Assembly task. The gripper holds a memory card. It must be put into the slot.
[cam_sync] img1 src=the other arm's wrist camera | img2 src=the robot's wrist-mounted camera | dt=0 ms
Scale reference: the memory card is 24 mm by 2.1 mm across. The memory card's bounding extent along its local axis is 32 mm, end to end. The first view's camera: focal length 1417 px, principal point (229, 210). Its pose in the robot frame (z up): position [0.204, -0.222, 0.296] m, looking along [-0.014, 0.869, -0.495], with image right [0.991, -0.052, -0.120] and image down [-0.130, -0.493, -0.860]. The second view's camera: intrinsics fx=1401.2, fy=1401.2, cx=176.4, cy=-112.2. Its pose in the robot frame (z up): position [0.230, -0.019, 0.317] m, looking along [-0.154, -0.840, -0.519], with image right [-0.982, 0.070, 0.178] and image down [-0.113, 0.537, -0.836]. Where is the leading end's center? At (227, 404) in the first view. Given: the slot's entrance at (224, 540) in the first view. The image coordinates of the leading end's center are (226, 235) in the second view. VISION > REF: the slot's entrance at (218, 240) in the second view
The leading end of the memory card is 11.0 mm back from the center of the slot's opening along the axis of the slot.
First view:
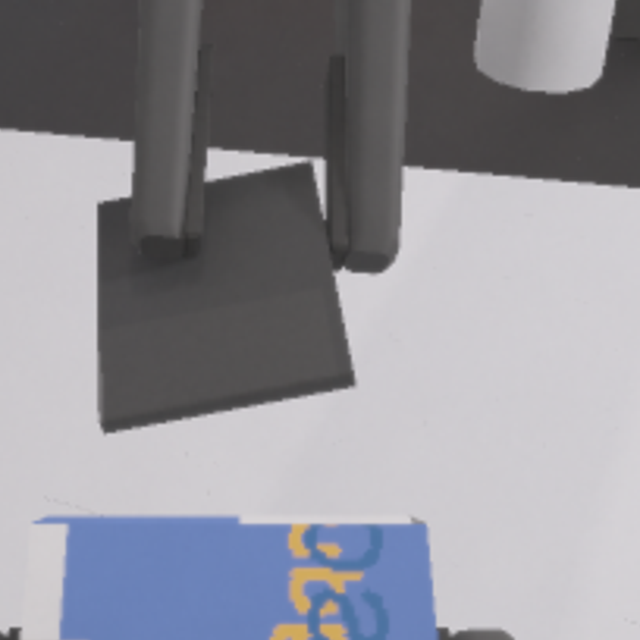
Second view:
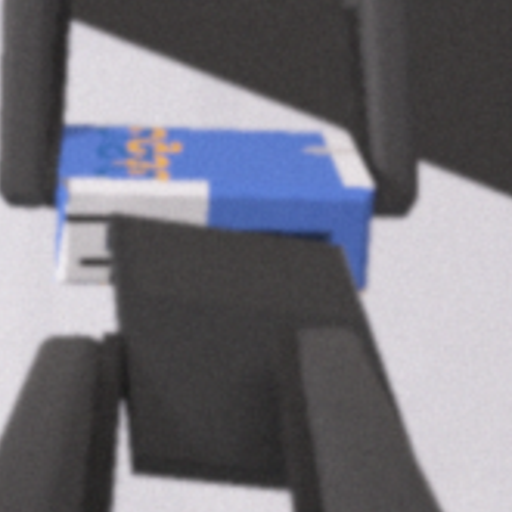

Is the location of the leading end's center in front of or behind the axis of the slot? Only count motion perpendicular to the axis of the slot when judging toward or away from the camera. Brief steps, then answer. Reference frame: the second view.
The second view: leading end at (226, 235), slot at (218, 240)
The first view: leading end at (227, 404), slot at (224, 540)
Let g be the gap along the axis, d the offset away from the second view's camera, and s the offset to the right in the second view
s ≈ 0.8 mm
In the second view it looks -0.3 mm out along the axis: 0.4 g + 0.92 d - 0.01 s = -0.3
In the first view it looks 12.2 mm out along the axis: 0.91 g - 0.4 d + 0.09 s = 12.2
Solving: g = 11.1 mm, d = -5.1 mm
=> In front
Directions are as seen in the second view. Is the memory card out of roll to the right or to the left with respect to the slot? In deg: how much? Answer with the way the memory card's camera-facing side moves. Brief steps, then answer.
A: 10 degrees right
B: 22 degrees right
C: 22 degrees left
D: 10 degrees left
Across its leading end, its midline runs from (109, 219) to (339, 252)
Matched to the slot, that would run from (106, 237) to (343, 234)
So it's rolled about 10° to the right
=> A
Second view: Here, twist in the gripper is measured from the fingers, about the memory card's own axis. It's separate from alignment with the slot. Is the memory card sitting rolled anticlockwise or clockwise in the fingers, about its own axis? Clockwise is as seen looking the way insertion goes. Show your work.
Across its leading end, its midline runs from (109, 219) to (339, 252)
Square in the fingers, that would run from (106, 246) to (344, 225)
So it's rolled about 16° clockwise
=> Clockwise
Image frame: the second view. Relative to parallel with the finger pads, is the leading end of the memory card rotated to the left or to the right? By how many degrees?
6 degrees left
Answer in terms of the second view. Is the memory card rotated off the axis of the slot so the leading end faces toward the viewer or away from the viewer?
Toward
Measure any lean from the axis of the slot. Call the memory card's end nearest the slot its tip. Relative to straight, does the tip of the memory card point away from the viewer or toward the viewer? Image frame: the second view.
toward
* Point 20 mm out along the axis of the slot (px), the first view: (224, 350)
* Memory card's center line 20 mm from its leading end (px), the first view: (212, 260)
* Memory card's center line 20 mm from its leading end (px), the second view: (257, 376)
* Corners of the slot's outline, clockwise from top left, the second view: (105, 225), (332, 231), (331, 255), (104, 249)
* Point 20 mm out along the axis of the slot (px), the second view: (233, 326)
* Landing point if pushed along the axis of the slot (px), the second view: (218, 194)
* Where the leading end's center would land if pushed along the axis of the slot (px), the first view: (227, 515)
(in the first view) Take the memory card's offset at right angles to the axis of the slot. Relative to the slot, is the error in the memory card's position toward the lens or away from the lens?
Toward the lens
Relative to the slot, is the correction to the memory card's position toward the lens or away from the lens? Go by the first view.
Away from the lens
